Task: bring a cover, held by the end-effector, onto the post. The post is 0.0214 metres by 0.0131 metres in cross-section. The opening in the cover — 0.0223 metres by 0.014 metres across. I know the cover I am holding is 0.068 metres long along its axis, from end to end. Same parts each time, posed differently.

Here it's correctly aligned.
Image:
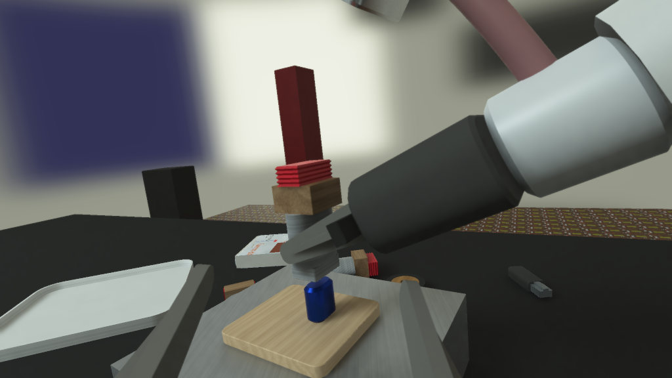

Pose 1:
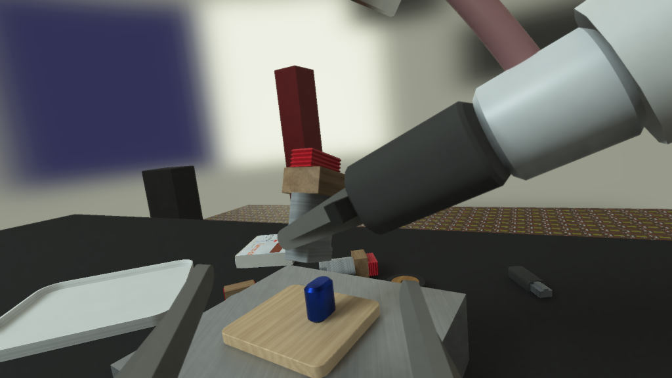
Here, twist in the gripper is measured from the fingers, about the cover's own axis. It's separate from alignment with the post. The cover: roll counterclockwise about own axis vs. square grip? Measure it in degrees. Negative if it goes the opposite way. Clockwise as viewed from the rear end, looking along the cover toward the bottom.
-0.1
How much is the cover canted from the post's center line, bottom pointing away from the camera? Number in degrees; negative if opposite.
-13.9
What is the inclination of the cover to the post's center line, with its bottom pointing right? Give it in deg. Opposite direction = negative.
-11.8
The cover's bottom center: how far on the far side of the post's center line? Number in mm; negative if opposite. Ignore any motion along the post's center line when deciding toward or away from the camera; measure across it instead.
3.7
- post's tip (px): [318, 281]
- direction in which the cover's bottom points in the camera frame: [-0.08, 0.99, -0.11]
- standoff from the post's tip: 13.6 mm
